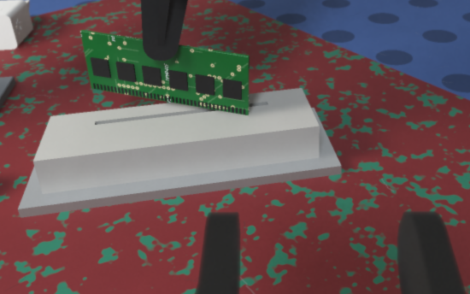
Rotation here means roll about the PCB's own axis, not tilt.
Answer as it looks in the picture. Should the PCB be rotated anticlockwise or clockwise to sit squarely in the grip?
Anticlockwise

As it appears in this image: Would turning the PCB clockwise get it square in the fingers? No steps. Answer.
No

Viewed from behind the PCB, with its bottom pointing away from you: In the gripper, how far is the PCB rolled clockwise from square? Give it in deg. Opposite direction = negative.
22.6
